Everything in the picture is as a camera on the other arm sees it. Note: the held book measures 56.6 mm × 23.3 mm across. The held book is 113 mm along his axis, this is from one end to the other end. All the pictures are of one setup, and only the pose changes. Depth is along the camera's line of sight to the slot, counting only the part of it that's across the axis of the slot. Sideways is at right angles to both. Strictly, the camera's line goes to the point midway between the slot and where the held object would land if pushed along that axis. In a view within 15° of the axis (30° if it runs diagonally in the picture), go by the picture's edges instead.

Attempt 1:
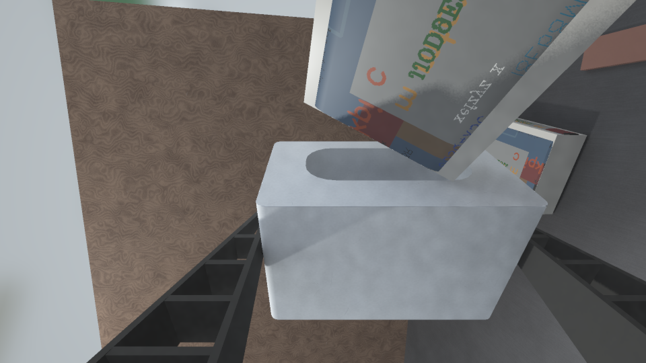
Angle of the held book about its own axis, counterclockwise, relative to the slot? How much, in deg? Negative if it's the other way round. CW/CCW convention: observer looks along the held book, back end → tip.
-29
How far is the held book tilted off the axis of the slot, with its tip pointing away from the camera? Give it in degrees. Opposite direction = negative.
25
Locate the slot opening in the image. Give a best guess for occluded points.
(386, 162)
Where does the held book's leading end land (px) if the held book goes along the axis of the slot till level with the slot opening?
(380, 159)

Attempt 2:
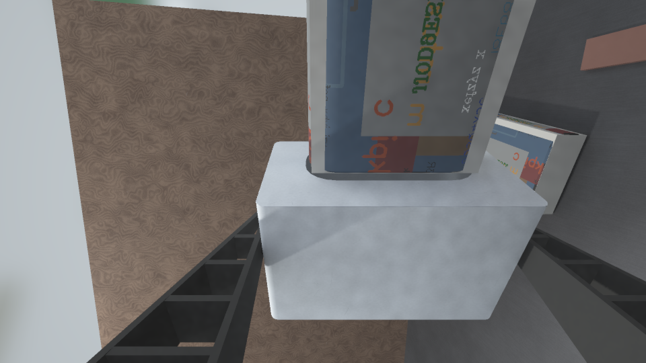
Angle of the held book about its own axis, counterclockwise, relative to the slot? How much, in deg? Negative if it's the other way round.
0
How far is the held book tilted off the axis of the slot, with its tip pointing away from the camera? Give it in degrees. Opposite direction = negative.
0
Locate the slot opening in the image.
(386, 162)
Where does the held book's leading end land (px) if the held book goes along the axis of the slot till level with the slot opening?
(386, 162)

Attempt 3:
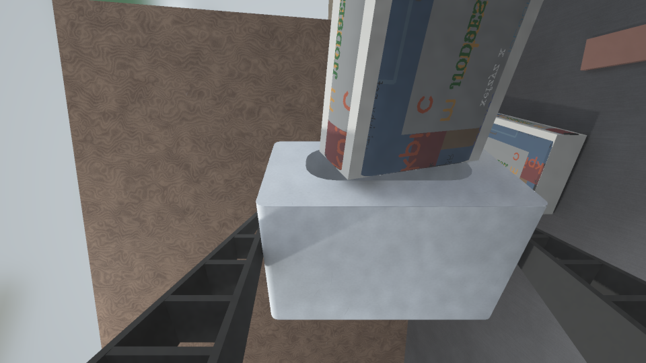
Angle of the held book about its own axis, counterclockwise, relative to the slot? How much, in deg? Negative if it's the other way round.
23
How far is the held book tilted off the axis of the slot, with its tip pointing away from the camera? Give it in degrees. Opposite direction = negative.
-2
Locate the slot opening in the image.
(386, 162)
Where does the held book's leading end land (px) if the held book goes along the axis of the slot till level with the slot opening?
(398, 162)

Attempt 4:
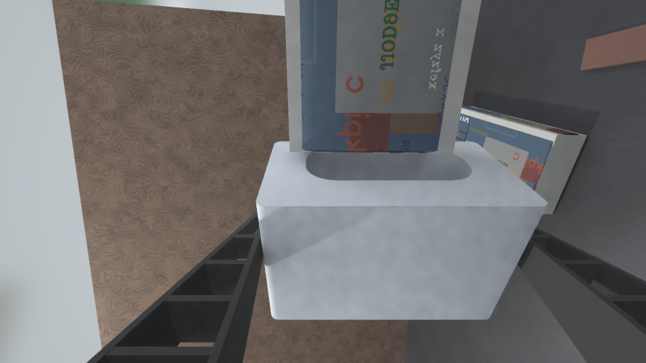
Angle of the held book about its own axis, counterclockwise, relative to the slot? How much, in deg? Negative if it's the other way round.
-2
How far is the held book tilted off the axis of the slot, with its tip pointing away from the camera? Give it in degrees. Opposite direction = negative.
-9
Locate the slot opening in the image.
(386, 162)
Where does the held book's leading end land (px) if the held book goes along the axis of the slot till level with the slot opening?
(364, 155)

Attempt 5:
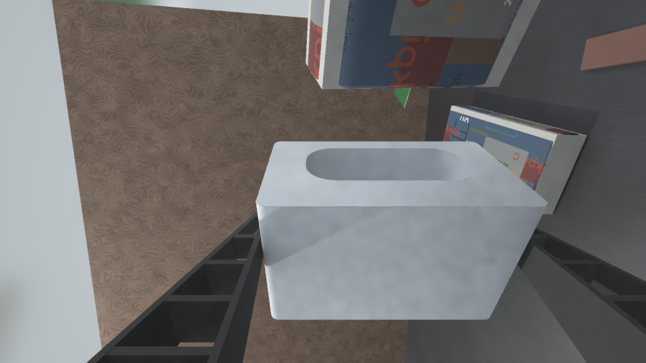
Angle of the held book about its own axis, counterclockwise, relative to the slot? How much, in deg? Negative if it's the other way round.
14
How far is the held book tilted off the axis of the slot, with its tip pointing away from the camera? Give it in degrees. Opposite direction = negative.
7
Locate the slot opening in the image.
(386, 162)
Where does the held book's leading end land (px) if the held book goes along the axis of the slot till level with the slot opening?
(386, 163)

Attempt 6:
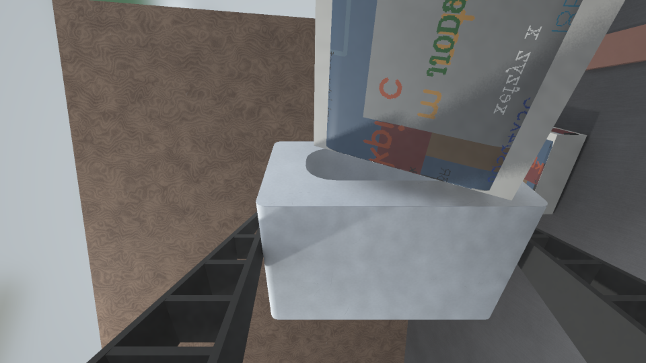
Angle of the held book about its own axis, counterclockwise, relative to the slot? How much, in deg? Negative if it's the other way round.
-28
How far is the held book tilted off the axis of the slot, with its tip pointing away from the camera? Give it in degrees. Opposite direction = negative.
5
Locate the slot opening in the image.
(386, 162)
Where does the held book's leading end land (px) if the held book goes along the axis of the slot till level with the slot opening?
(402, 181)

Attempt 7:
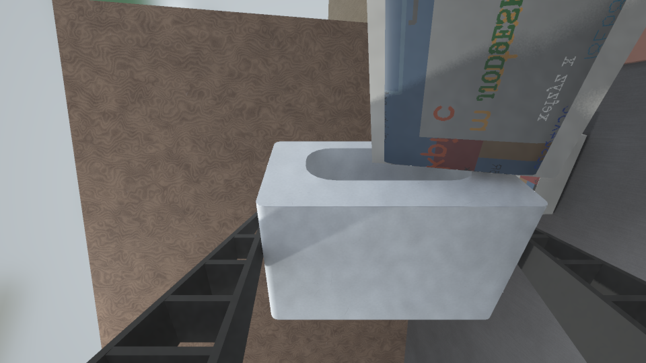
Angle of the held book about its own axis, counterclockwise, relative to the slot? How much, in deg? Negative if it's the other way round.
-19
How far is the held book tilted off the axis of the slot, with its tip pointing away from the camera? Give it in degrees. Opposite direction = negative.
16
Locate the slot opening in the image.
(386, 162)
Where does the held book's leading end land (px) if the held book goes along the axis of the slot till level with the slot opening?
(450, 162)

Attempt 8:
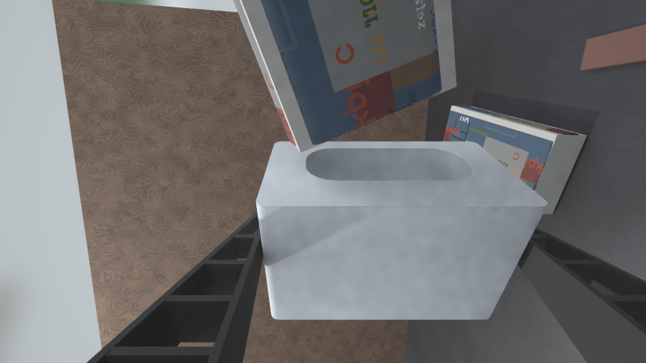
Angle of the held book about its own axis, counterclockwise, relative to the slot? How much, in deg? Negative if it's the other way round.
17
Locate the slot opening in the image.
(386, 162)
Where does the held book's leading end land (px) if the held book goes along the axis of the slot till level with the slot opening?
(361, 157)
